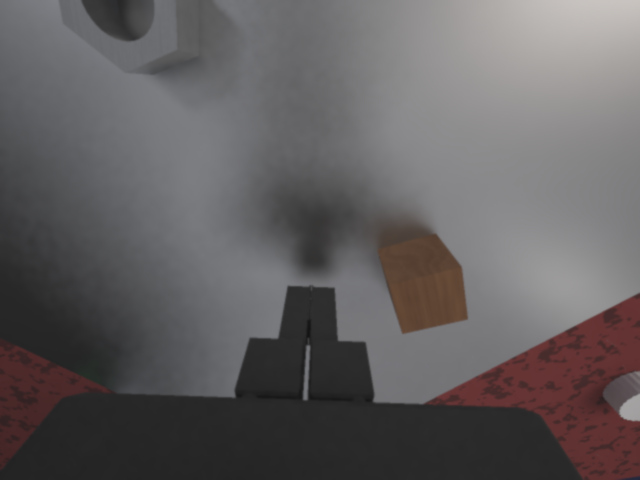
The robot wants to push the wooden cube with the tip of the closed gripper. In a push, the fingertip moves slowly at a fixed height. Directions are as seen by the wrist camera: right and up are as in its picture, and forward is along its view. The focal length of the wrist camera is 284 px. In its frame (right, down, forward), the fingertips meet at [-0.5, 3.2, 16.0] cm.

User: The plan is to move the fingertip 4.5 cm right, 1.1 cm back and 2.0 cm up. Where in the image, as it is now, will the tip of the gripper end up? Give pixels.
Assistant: [396, 262]

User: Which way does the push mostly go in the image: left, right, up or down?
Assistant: right

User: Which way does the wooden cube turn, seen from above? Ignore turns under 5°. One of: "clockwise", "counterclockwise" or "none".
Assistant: clockwise
